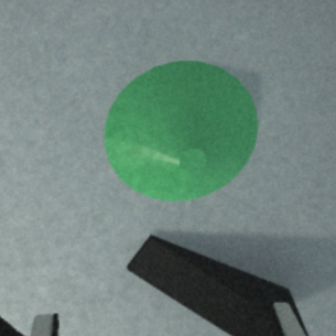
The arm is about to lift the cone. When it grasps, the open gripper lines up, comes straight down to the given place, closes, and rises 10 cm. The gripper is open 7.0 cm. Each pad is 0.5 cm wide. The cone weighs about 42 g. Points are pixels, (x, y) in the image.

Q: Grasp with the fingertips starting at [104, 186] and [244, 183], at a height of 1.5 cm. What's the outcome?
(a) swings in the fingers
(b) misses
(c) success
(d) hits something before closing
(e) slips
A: e
